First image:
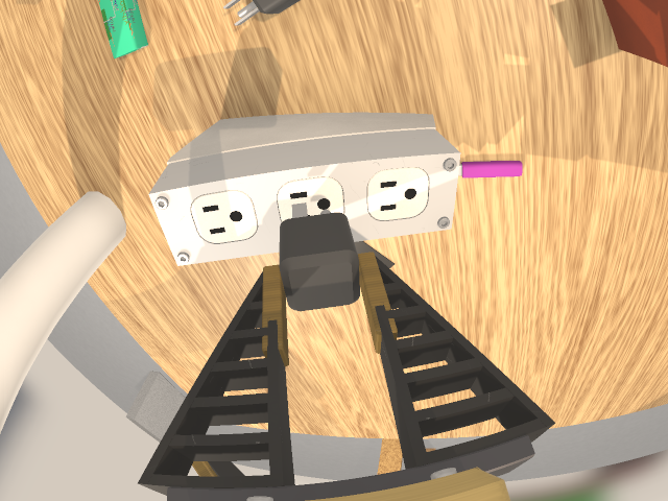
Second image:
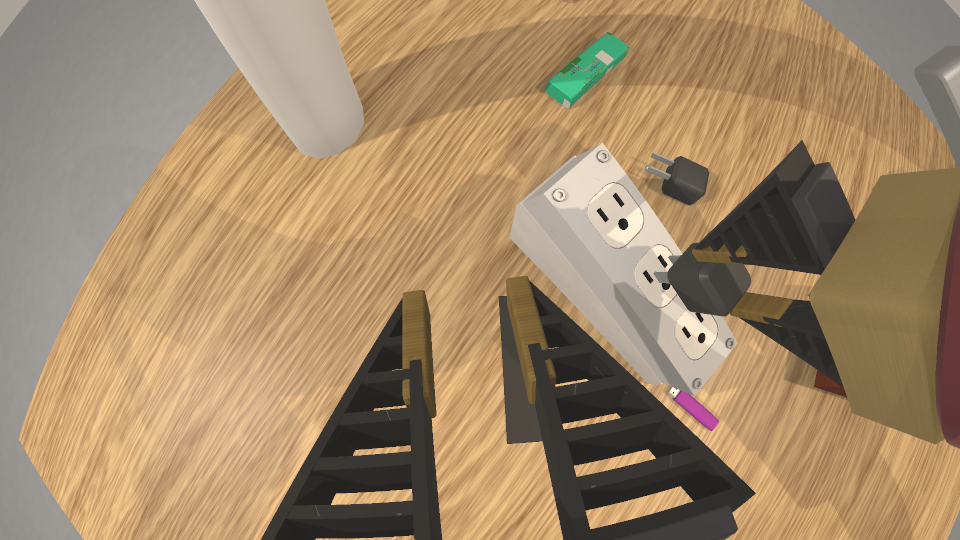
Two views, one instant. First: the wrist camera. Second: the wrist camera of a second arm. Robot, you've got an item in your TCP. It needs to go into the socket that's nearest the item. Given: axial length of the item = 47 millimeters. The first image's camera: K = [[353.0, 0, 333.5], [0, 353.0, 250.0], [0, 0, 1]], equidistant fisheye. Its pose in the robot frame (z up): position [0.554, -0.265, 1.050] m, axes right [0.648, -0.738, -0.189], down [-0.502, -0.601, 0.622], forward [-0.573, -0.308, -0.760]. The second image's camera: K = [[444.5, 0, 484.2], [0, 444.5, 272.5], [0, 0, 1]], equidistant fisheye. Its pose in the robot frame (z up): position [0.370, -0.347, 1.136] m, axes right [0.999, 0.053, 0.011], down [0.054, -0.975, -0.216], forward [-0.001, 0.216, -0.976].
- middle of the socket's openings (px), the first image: x=311, y=205
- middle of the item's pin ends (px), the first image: x=312, y=215
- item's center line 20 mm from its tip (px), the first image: x=316, y=241
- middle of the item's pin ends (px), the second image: x=669, y=276
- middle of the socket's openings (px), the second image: x=660, y=276
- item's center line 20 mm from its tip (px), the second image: x=693, y=277
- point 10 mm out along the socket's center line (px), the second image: x=671, y=276
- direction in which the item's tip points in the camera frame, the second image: [-0.22, -0.01, 0.98]
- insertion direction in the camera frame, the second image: [-0.22, -0.01, 0.98]
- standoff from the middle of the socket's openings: 8.3 mm
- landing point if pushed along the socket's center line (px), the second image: x=660, y=276
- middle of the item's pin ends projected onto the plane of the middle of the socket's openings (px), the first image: x=311, y=205
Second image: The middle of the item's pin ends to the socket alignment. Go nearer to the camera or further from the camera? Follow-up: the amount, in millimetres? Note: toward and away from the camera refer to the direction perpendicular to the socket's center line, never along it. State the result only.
0.0 mm
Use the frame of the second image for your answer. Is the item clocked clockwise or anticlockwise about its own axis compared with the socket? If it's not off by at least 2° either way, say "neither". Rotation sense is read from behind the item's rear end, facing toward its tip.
neither
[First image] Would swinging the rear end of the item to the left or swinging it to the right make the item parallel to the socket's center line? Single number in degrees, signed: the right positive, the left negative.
0
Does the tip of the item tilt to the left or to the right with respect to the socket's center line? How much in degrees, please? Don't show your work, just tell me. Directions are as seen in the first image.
0°
